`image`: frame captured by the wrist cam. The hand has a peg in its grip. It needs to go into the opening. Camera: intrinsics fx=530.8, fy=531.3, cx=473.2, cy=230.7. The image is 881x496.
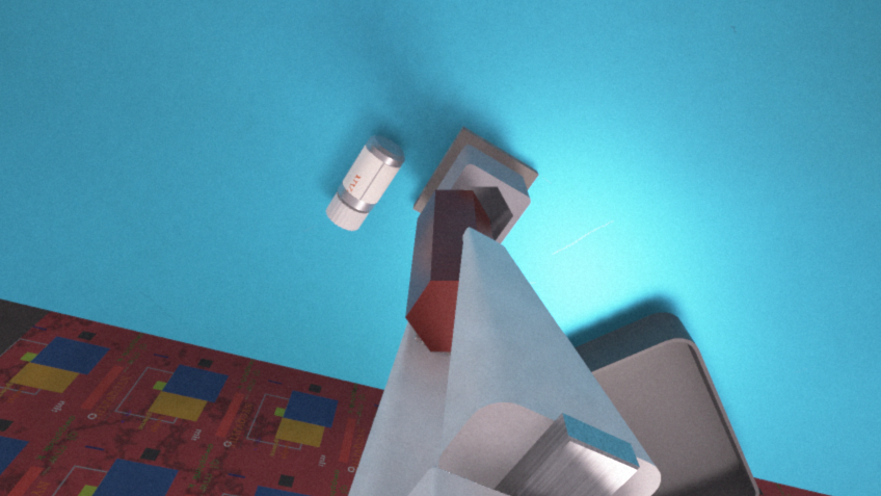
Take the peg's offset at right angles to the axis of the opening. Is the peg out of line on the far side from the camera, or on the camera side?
On the camera side, 2.9 mm.
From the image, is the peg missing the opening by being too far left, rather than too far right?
Yes
